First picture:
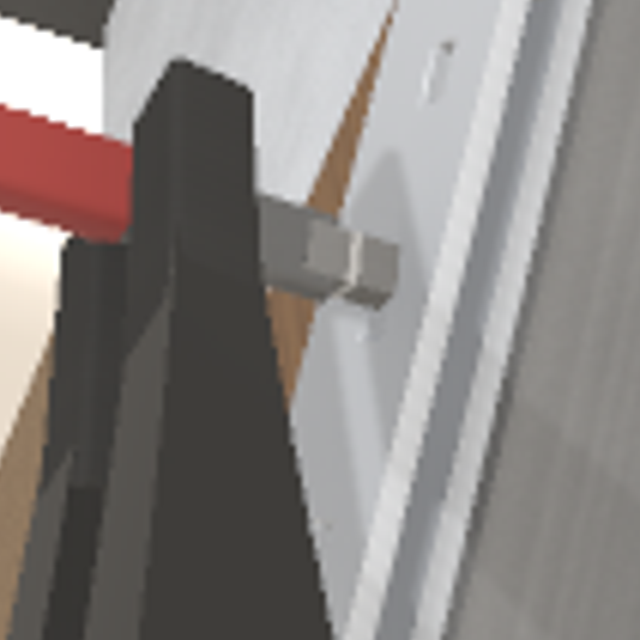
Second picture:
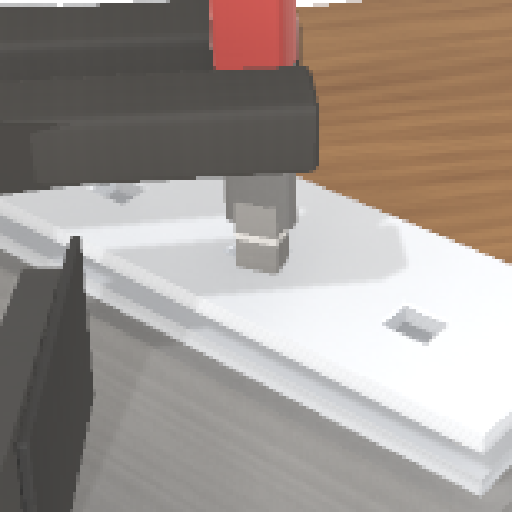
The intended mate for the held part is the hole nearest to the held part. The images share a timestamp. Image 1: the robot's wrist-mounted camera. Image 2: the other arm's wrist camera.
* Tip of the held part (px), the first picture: [389, 278]
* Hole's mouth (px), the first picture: [377, 306]
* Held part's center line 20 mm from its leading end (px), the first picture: [195, 218]
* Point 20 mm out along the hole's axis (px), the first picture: [188, 242]
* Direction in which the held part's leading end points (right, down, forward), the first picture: [0.93, 0.30, 0.21]
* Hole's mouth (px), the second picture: [256, 250]
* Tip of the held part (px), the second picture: [263, 263]
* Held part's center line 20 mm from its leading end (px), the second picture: [257, 115]
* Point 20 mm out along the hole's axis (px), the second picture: [247, 108]
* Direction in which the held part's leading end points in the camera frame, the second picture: [0.03, 0.81, 0.58]
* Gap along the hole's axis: 0 mm
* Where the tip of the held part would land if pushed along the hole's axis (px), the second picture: [263, 264]
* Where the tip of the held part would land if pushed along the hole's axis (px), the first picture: [392, 279]
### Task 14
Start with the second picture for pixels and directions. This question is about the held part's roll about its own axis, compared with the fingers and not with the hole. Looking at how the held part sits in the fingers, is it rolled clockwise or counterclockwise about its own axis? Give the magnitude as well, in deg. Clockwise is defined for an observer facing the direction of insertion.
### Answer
Can't tell exactly from this view: somewhere between 42° clockwise and 10° clockwise. A closer look or another angle would help.
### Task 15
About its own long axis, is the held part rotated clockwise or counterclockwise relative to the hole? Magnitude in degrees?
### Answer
Can't tell exactly from this view: probably between 6° counterclockwise and 37° counterclockwise. A closer look or another angle would help.
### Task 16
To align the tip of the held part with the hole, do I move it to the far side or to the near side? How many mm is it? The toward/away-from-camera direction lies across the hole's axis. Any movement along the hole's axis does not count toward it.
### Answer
3 mm to the far side
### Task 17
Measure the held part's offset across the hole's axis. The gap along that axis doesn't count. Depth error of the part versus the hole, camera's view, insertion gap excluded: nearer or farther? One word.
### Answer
nearer
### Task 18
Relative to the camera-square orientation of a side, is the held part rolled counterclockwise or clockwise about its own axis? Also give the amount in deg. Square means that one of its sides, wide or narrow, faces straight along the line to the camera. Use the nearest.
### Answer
Unclear from this view: probably between 34° clockwise and 3° clockwise. A closer look or another angle would help.
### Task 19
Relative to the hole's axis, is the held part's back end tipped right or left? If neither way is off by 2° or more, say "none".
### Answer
none
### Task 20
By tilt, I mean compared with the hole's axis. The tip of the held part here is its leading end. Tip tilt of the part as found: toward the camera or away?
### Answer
As found, the tip is tilted 3° toward the camera.
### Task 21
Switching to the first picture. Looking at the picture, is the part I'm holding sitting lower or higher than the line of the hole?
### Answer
higher
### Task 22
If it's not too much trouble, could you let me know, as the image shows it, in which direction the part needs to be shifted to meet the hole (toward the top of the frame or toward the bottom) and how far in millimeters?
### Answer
Toward the bottom of the frame, 3 mm
